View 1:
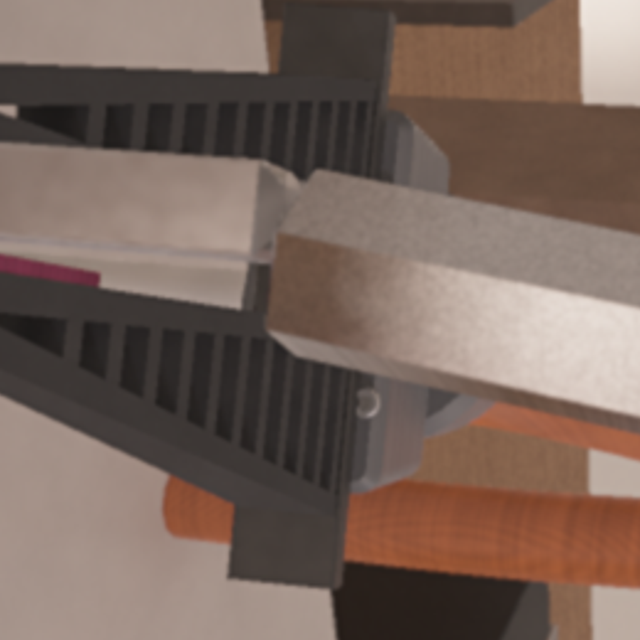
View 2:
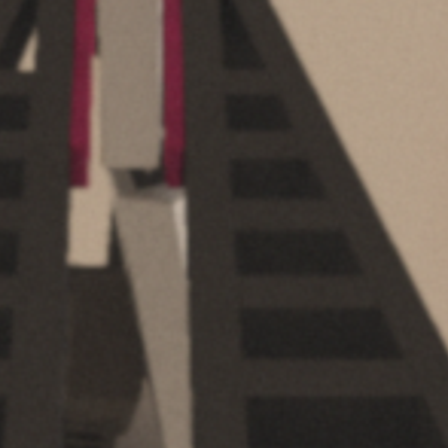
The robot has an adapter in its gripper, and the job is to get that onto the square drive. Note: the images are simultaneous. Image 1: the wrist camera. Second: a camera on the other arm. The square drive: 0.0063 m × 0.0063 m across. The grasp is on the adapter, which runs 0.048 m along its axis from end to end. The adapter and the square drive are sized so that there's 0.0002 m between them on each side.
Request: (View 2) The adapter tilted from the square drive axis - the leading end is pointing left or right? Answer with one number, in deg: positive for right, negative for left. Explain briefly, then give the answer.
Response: Leading end at [158, 162]
20 mm back along its center line: [179, 281]
If it were straight, that would be at [157, 282]
The difference has a component of 22.0 px right
At about 8.55 px/mm, that's 22.0 / 8.55 = 2.6 mm
Its tail end leans asin(2.6 / 20) = 7° that way, so its leading end points left
Answer: -7

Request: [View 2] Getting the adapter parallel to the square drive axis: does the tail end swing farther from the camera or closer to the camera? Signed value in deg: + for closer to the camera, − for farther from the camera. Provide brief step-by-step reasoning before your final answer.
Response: Leading end at [158, 162]
20 mm back along its center line: [179, 281]
If it were straight, that would be at [157, 282]
The difference has a component of 0.2 px farther from the camera
At about 6.56 px/mm, that's 0.2 / 6.56 = 0.0 mm
Its tail end leans asin(0.0 / 20) = 0° that way
Answer: 0

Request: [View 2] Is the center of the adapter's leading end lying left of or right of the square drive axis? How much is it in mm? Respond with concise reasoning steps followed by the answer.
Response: Leading end at [158, 162], square drive at [129, 155]
Gap along the axis ≈ 1.1 mm
Pushed straight on, it lands at [158, 155]
Its miss has a component of 28.7 px right
Scale that way ≈ 9.1 px/mm
Offset = 28.7 / 9.1 = 3.2 mm
Answer: Right, 3.2 mm

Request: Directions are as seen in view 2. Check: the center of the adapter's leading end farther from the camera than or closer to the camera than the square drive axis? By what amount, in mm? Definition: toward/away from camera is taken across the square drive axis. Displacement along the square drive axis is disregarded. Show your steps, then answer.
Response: View 2: leading end at [158, 162], square drive at [129, 155]
View 1: leading end at [302, 263], square drive at [292, 215]
Let g be the gap along the axis, d the offset away from view 2's camera, and s the offset to the right in view 2
s ≈ 3.2 mm
In view 2 it looks 0.7 mm out along the axis: 0.7 g - 0.71 d + 0.01 s = 0.7
In view 1 it looks 0.9 mm out along the axis: 0.93 g - 0.36 d - 0.04 s = 0.9
Solving: g = 1.2 mm, d = 0.2 mm
Answer: Farther, 0.2 mm

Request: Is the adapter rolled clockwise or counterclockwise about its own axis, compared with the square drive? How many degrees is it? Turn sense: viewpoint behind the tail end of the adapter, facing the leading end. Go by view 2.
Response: Clockwise, 13 degrees
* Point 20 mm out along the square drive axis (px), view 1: [586, 237]
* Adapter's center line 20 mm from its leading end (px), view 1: [592, 326]
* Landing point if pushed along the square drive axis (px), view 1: [287, 262]
